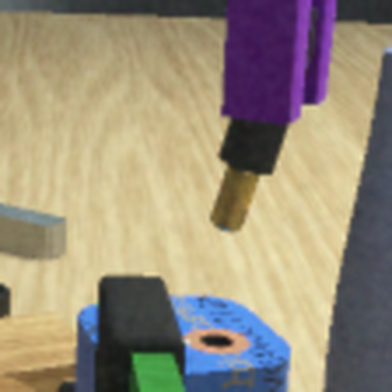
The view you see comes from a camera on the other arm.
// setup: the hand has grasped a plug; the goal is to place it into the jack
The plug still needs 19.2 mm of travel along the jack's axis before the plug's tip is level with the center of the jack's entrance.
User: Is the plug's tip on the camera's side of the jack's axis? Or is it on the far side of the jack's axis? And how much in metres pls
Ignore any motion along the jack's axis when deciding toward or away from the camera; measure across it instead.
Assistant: Far side, 0.0015 m
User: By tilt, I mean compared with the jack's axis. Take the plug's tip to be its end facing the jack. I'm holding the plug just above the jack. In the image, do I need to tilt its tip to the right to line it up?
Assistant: Yes
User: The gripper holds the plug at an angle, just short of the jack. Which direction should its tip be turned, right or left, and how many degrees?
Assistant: Right, 13.4 degrees
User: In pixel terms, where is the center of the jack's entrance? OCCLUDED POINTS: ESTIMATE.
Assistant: (216, 341)
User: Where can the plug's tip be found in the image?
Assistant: (224, 228)
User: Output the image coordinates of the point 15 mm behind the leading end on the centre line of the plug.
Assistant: (253, 141)
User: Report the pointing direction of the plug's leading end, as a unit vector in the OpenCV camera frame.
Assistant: [-0.26, 0.92, 0.30]
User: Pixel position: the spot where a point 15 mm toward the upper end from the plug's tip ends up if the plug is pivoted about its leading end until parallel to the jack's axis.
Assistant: (231, 138)
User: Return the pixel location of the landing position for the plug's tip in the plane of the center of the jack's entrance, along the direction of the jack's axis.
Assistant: (216, 337)
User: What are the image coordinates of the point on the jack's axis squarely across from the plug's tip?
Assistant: (224, 230)
